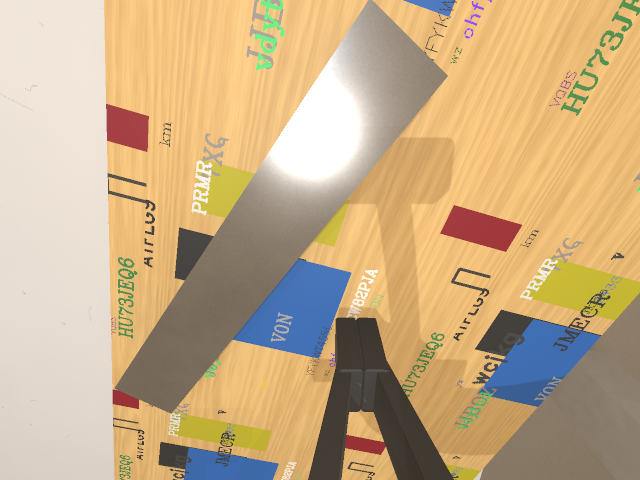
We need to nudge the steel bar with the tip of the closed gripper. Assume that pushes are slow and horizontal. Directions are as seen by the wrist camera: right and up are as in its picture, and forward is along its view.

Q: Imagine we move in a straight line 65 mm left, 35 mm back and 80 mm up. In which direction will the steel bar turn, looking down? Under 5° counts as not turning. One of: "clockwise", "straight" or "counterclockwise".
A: counterclockwise
